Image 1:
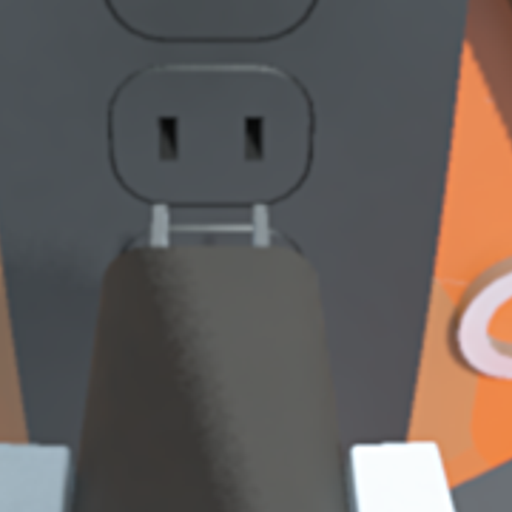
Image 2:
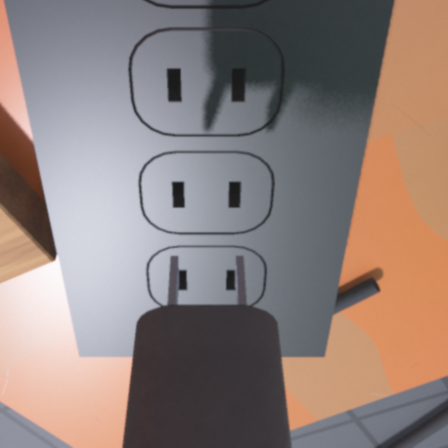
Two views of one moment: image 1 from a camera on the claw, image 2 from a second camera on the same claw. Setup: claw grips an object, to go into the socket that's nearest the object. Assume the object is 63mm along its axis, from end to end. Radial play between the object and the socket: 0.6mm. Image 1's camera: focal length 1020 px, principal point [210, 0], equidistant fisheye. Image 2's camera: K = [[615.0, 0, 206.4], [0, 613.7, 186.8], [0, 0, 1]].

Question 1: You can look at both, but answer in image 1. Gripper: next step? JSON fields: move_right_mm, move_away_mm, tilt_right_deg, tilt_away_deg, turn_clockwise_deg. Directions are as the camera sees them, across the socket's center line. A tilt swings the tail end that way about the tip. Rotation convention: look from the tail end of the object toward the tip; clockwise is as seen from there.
{"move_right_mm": 0.1, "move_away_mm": 0.1, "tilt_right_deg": 0, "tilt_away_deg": 0, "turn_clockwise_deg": 0}
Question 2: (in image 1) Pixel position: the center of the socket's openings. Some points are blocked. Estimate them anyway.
[211, 139]
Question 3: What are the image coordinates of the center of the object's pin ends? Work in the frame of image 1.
[210, 223]
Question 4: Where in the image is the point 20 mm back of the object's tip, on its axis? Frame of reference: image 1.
[210, 323]
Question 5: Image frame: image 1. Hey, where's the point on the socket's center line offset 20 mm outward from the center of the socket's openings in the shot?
[211, 215]
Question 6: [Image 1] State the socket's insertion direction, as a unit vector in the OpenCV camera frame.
[0.00, -0.38, 0.93]
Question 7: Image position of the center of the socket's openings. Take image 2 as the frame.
[206, 194]
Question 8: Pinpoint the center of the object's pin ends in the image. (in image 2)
[207, 265]
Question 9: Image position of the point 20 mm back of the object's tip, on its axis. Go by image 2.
[207, 349]
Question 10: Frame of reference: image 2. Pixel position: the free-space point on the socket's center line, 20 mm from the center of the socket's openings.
[206, 257]
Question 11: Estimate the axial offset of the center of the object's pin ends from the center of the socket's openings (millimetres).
22.1
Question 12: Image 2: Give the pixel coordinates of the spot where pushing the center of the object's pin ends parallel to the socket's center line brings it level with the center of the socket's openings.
[207, 195]
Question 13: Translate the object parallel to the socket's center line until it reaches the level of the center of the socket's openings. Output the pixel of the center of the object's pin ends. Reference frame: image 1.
[210, 138]
